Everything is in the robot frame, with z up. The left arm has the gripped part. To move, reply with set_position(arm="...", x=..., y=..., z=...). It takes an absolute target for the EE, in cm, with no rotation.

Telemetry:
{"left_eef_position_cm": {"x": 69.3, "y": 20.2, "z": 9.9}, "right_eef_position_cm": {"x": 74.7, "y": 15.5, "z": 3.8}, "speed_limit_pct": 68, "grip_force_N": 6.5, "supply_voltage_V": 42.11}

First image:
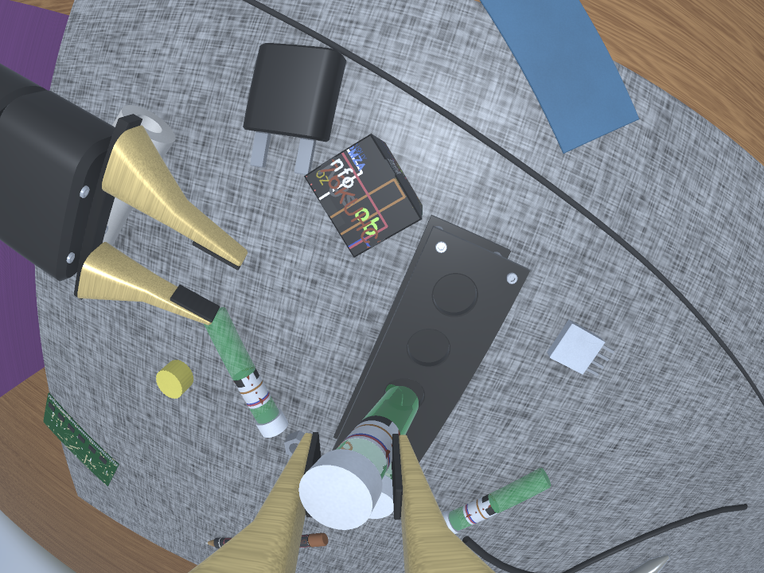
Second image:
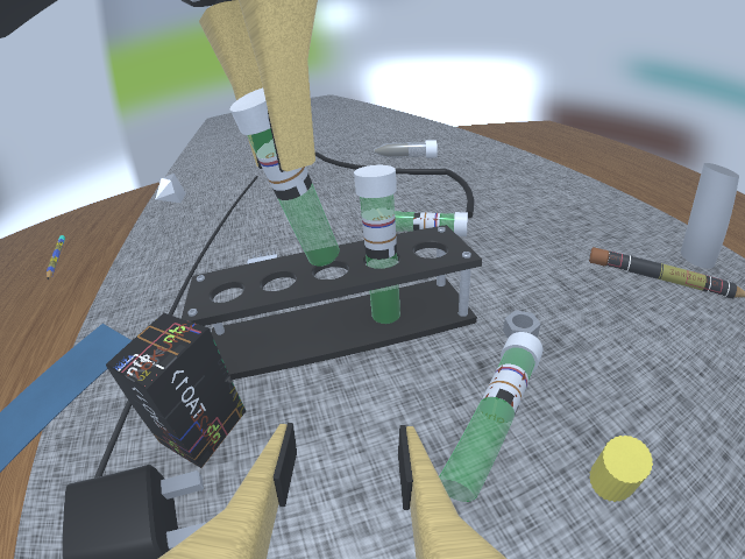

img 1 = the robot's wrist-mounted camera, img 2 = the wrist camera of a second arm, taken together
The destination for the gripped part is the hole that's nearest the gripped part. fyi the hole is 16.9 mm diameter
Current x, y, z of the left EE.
{"x": 69.3, "y": 20.2, "z": 9.9}
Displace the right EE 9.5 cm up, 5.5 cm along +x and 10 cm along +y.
set_position(arm="right", x=80.2, y=25.5, z=13.3)
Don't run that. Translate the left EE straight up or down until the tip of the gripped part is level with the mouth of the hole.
set_position(arm="left", x=69.3, y=20.2, z=9.0)
